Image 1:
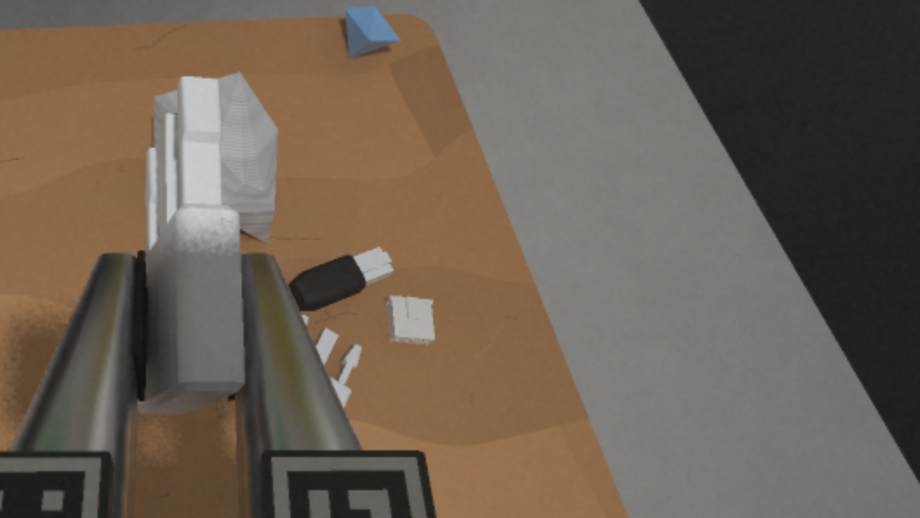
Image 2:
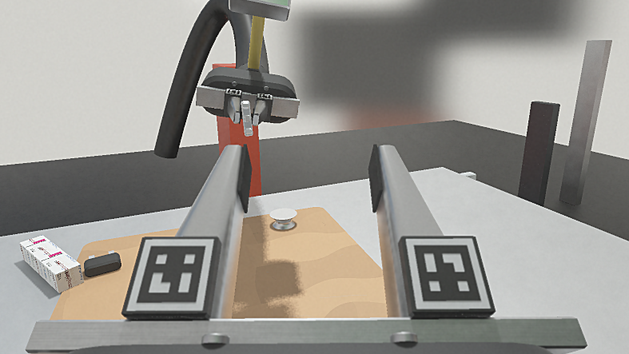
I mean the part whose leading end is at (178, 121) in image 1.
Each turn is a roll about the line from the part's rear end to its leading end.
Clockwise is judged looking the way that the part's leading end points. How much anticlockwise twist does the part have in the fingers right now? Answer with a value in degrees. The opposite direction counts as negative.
-12.7
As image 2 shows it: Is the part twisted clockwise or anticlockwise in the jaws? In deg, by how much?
12.7° anticlockwise
